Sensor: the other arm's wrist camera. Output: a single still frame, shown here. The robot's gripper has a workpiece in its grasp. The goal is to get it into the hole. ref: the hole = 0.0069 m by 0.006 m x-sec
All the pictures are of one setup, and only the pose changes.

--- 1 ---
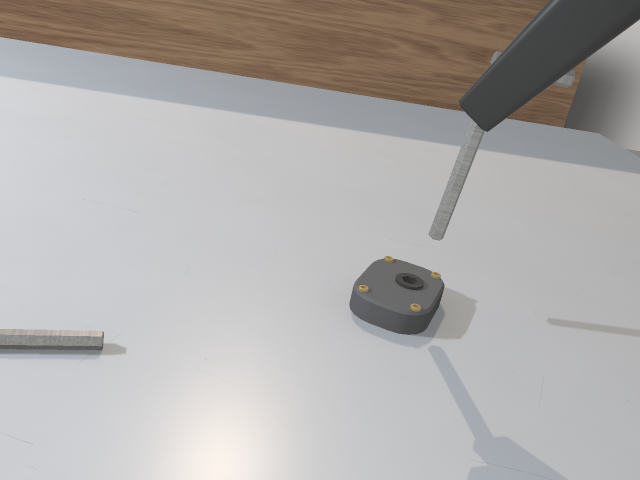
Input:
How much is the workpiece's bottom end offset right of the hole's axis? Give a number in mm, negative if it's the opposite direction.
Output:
5.2

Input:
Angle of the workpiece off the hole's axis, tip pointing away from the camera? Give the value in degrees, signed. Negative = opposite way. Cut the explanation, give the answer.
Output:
4.7

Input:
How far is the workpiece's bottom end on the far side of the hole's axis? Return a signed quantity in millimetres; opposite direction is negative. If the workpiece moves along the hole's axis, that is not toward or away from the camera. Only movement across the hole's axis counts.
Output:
-0.8

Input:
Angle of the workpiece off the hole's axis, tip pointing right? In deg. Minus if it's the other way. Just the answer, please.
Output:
-4.6

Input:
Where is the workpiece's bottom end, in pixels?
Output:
(435, 236)

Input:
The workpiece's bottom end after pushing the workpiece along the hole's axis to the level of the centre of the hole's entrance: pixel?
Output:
(422, 284)

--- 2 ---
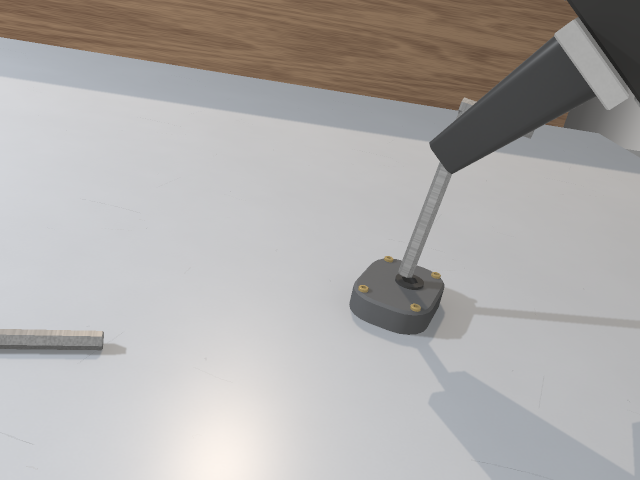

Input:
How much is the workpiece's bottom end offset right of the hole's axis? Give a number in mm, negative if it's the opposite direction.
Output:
-2.5

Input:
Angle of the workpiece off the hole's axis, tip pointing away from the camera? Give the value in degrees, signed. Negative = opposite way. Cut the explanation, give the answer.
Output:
-5.8

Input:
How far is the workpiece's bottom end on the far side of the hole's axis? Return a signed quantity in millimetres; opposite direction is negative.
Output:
-1.3

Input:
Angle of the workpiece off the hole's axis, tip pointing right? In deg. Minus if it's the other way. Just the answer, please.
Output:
-5.8

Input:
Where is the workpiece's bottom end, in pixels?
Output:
(404, 275)

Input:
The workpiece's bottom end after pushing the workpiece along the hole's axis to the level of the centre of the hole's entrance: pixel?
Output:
(403, 279)

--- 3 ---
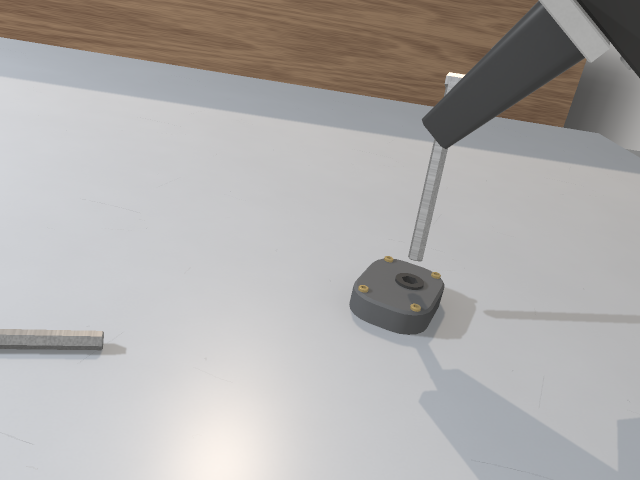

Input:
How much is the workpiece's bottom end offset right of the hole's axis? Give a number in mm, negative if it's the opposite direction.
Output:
-0.2

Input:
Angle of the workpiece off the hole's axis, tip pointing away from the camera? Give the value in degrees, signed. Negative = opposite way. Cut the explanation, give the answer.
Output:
-12.3

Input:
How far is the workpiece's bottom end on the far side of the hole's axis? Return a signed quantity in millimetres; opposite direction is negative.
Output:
-1.8

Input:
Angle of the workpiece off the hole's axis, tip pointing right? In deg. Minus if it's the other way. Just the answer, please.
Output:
2.2

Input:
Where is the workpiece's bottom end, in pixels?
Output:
(414, 259)

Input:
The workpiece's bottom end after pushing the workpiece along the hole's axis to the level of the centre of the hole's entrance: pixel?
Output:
(408, 281)

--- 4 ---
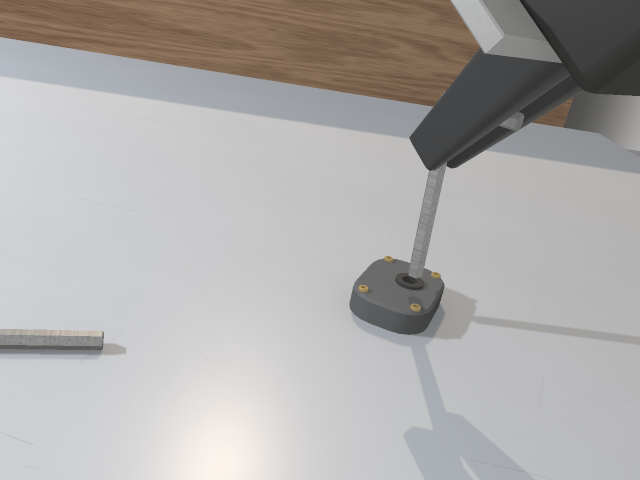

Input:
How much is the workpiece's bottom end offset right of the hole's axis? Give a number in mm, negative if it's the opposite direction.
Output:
1.5

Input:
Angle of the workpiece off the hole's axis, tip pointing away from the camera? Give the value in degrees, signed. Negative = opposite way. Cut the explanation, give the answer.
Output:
5.9

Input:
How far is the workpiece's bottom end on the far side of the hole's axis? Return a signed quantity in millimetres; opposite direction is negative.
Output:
-6.8

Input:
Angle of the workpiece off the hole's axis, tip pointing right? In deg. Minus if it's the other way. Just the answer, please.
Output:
2.8

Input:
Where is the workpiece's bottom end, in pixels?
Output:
(415, 275)

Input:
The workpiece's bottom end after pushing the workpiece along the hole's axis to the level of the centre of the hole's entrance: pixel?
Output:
(411, 288)
